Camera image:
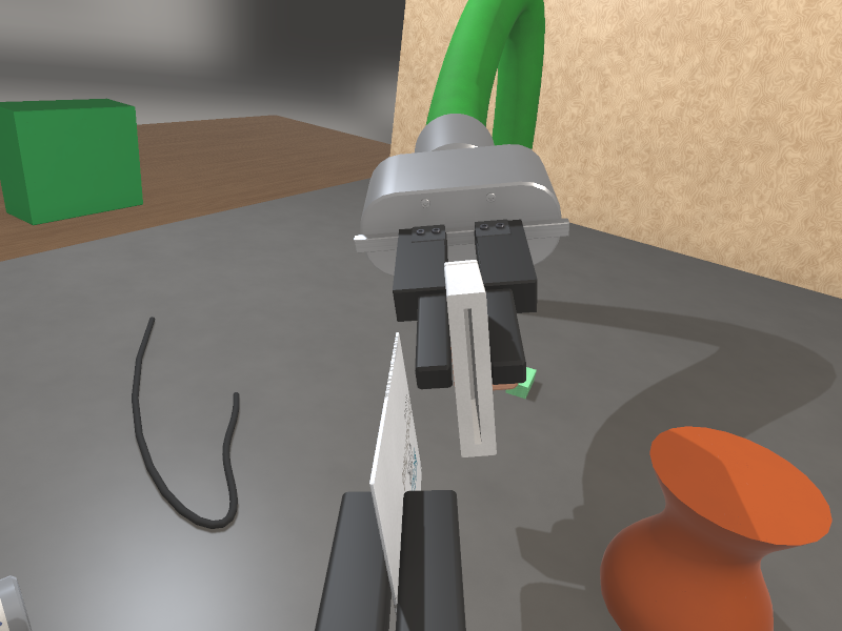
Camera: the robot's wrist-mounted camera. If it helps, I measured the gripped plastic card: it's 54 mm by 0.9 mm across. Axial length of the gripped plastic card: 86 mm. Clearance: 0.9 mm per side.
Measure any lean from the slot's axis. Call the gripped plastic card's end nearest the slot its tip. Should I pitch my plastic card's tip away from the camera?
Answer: No.
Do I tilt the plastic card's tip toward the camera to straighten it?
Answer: Yes.
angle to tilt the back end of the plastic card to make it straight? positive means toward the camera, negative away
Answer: -3°
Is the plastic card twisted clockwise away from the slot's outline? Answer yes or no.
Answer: No
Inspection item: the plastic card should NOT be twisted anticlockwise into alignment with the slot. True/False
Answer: True
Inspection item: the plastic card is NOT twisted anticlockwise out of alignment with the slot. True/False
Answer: False
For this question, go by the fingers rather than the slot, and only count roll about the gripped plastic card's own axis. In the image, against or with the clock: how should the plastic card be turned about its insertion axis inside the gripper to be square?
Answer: with the clock
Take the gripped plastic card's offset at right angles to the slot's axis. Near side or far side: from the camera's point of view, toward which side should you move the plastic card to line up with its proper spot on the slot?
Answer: Near side
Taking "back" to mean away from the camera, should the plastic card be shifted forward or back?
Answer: forward
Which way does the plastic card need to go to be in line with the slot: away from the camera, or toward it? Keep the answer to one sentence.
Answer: It needs to go toward the camera.
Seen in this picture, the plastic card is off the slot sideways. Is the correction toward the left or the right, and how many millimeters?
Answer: Toward the right, 23 mm
